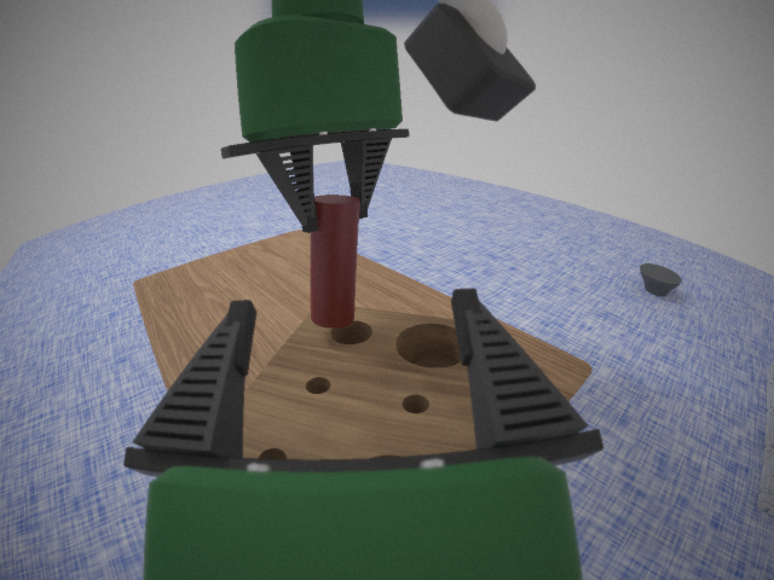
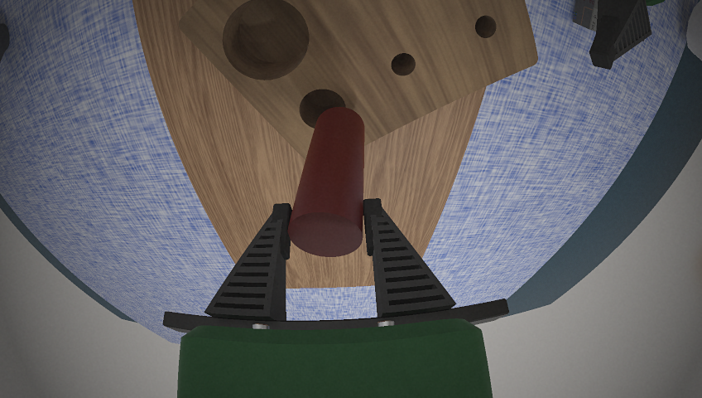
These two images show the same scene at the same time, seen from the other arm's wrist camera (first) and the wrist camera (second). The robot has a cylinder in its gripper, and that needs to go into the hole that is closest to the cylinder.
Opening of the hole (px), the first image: [351, 332]
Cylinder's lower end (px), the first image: [332, 317]
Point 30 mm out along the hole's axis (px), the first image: [348, 294]
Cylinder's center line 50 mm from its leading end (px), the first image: [333, 246]
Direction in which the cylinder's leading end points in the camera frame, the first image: [-0.08, 0.91, 0.42]
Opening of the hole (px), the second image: [322, 110]
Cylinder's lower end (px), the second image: [340, 128]
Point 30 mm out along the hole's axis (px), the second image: [321, 135]
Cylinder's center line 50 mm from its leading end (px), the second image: [331, 184]
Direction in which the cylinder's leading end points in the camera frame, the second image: [0.02, -0.73, 0.69]
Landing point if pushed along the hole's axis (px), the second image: [339, 117]
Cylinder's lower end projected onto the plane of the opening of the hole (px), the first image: [334, 334]

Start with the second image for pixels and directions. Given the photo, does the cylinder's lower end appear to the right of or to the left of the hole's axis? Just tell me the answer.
Right

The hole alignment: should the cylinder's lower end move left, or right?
Left

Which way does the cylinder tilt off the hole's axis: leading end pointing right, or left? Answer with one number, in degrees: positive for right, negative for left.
6

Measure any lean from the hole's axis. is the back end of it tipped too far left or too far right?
left

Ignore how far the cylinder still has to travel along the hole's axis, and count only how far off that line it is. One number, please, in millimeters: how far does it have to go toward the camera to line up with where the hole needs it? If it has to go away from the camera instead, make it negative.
+5.2 mm

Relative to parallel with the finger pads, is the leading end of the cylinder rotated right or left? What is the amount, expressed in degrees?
Right, 5 degrees

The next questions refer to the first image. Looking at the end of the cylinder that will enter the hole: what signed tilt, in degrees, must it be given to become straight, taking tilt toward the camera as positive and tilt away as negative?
-3°

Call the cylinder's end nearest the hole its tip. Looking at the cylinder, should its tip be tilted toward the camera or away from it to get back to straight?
away
